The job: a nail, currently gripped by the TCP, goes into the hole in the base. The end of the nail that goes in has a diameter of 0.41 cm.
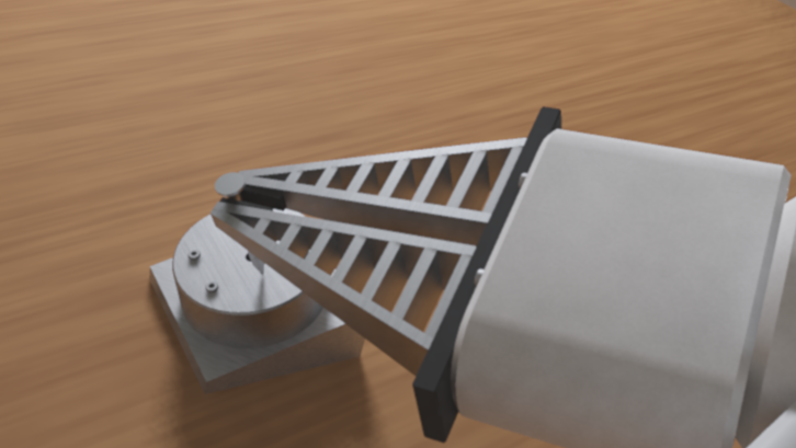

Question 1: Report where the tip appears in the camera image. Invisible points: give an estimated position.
[262, 274]

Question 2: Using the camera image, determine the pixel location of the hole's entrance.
[252, 256]

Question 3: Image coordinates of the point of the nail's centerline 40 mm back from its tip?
[231, 188]

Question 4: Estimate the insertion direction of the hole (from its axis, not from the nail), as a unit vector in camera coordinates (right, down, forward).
[0.07, 0.74, 0.67]

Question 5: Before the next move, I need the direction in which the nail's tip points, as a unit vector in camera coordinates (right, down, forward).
[0.19, 0.70, 0.69]

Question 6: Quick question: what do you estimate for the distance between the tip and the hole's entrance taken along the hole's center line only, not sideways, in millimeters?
0.2 mm

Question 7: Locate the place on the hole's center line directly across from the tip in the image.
[252, 256]

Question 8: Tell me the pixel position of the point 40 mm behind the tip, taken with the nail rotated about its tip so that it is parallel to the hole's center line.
[248, 182]

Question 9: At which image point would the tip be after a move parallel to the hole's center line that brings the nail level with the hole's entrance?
[263, 275]

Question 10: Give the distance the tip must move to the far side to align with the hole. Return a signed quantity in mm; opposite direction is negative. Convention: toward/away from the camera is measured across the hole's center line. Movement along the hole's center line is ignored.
+9.1

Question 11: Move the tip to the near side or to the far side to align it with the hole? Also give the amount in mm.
Far side, 9.1 mm

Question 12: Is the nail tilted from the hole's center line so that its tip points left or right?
Right

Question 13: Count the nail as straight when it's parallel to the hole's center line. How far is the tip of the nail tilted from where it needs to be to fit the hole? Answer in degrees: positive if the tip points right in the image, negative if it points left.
+7°

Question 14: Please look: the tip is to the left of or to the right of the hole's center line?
Right

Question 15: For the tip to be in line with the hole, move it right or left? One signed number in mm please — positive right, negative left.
-2.4

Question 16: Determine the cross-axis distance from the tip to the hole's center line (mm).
9.4 mm
